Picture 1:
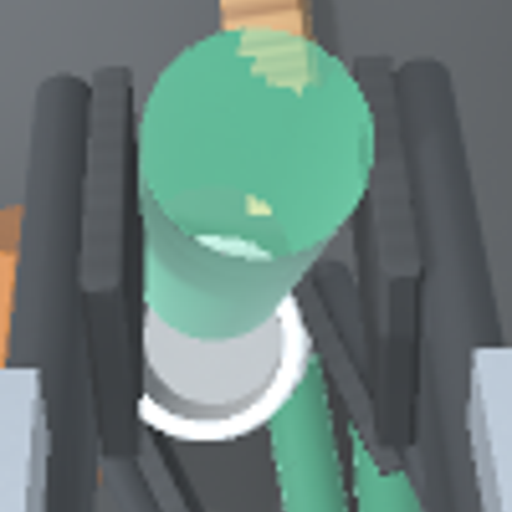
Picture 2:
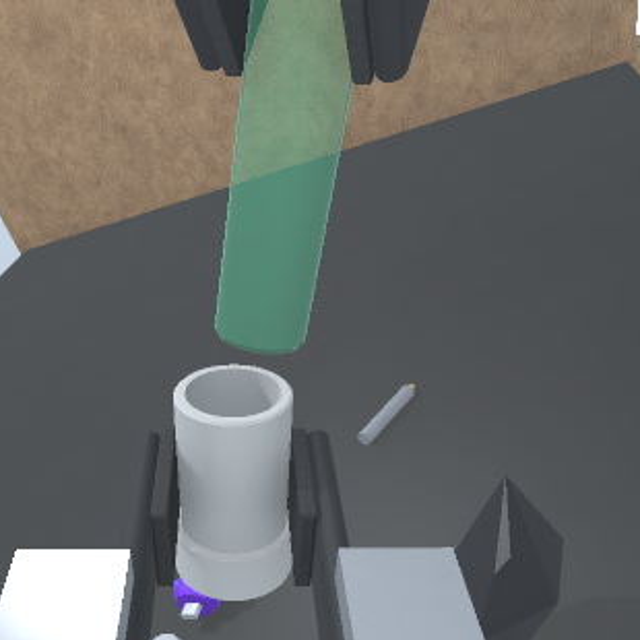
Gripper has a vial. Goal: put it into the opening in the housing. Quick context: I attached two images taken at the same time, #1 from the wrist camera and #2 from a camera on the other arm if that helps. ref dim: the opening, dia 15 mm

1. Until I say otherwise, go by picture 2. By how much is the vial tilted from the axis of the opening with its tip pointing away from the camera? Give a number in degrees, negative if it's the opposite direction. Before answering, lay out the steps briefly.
If it were straight, the vial would be seen about 65° from end-on
It's seen about 70° from end-on
Its tail end leans 70 - 65 = 5° further from the camera, so its tip points nearer to the camera
=> -5
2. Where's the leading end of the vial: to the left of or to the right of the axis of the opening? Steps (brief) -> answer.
Tip at [259, 337], opening at [233, 391]
Gap along the axis ≈ 6.0 mm
Pushed straight in, it lands at [258, 372]
Its miss has a component of 25.2 px to the right
Scale that way ≈ 6.32 px/mm
Offset = 25.2 / 6.32 = 4.0 mm
=> right
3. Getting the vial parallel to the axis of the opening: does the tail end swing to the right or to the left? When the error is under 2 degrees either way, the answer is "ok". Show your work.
Tip at [259, 337]
30 mm back along its center line: [290, 123]
If it were straight, that would be at [263, 124]
The difference has a component of 27.9 px to the right
At about 7.61 px/mm, that's 27.9 / 7.61 = 3.7 mm
Its tail end leans asin(3.7 / 30) = 7° that way, so its tip points to the left
=> left
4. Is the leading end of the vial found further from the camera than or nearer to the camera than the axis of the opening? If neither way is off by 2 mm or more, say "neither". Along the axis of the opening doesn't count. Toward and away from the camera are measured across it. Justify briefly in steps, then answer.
Tip at [259, 337], opening at [233, 391]
Gap along the axis ≈ 6.0 mm
Pushed straight in, it lands at [258, 372]
Its miss has a component of 19.5 px further from the camera
Scale that way ≈ 3.09 px/mm
Offset = 19.5 / 3.09 = 6.3 mm
=> further
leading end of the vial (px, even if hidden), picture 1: [213, 264]
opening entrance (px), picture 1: [205, 343]
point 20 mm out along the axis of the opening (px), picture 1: [198, 351]
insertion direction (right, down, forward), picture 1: [0.03, 0.01, 1.00]
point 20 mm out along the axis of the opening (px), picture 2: [232, 263]
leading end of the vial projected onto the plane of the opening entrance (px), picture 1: [215, 264]
